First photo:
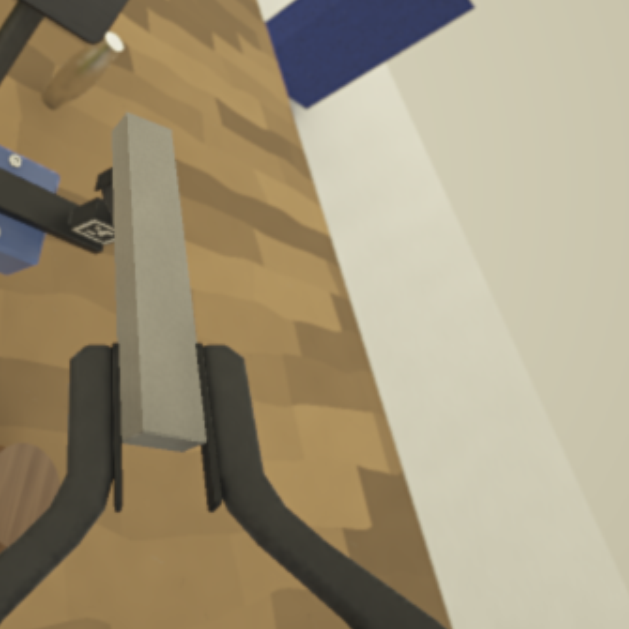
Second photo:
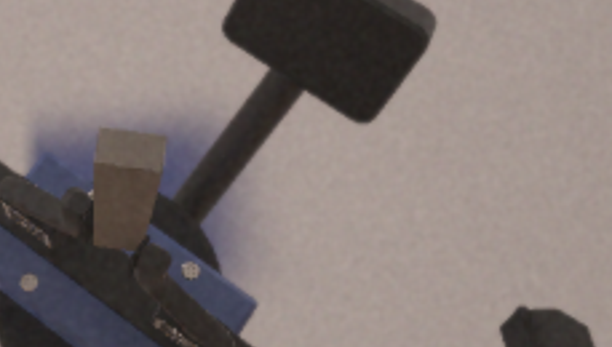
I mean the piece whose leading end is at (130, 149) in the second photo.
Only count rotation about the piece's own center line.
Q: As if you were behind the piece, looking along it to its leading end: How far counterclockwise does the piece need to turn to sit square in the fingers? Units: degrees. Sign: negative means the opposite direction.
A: 28
